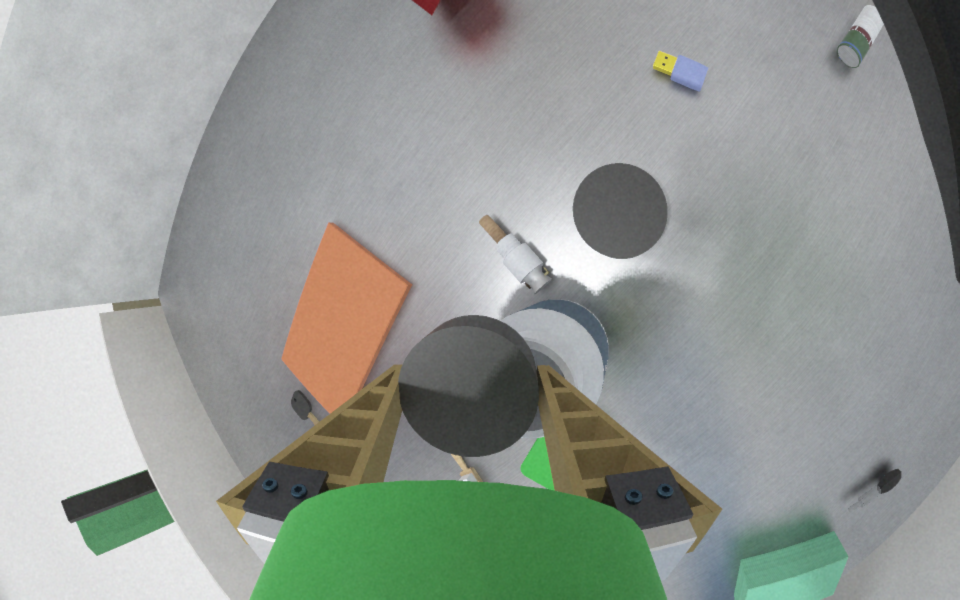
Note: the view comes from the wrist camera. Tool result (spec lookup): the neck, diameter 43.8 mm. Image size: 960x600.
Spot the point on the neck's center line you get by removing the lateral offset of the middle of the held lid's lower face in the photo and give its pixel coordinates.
[518, 397]
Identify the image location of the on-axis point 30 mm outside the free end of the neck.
[497, 420]
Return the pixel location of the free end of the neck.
[523, 391]
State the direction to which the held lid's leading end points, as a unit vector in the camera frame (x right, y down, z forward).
[0.11, -0.09, 0.99]
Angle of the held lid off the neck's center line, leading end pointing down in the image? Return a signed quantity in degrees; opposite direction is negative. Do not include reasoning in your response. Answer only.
-1
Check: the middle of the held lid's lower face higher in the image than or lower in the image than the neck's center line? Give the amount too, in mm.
7.1 mm higher
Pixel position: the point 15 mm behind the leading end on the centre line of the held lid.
[469, 388]
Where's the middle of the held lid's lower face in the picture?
[475, 374]
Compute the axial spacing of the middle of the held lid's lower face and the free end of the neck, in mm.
7.6
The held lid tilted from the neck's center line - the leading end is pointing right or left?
left
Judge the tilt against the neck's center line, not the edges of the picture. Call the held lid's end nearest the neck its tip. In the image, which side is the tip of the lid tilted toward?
Left
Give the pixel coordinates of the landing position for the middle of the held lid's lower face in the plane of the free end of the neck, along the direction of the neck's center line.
[482, 369]
